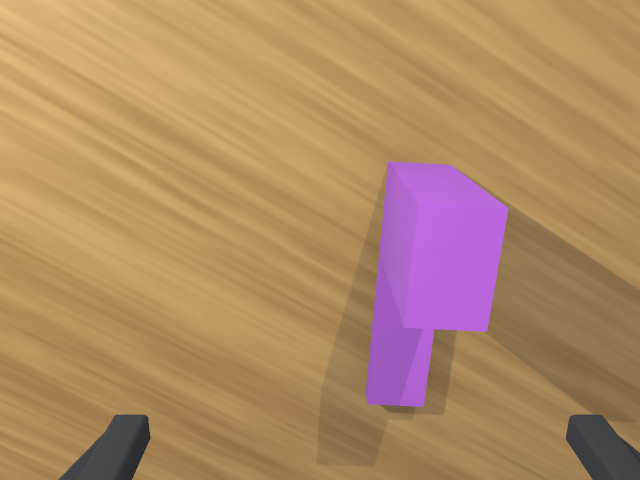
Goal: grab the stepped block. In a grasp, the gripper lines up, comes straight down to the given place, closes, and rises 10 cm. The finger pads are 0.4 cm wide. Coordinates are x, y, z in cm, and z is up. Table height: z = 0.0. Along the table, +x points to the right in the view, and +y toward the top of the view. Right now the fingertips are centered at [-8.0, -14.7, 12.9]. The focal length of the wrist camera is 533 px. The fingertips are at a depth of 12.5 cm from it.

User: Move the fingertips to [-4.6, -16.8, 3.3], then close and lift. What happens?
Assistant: The fingers miss it, and close on air.

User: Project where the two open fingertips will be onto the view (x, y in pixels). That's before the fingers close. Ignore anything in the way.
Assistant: [305, 319] and [540, 319]

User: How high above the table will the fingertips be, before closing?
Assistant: 3.3 cm

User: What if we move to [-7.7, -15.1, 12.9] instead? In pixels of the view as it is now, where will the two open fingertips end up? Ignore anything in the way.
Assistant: [167, 439] and [580, 439]

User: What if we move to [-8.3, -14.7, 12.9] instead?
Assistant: [140, 426] and [557, 427]

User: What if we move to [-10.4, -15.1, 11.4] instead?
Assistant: [79, 402] and [452, 402]

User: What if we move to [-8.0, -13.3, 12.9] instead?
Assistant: [143, 373] and [575, 374]

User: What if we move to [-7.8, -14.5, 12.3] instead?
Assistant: [166, 401] and [566, 401]

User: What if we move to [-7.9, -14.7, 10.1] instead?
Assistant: [182, 364] and [527, 364]
